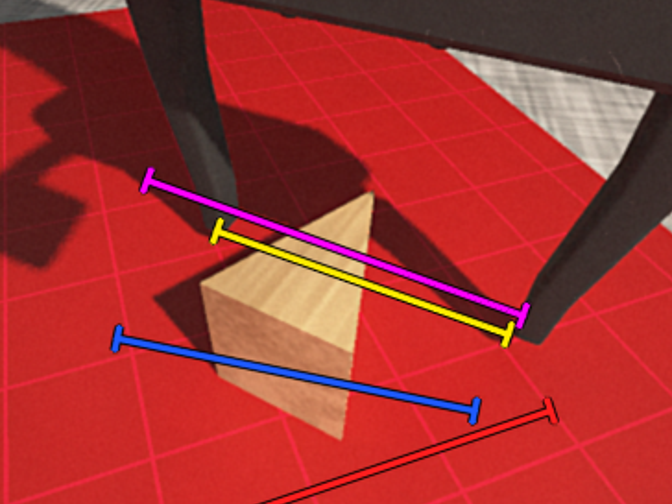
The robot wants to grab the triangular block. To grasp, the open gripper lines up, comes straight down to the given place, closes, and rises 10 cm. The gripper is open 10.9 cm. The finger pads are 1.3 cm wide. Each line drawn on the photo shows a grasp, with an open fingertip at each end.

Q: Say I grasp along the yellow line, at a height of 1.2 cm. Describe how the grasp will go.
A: It's held firmly, and lifts cleanly.
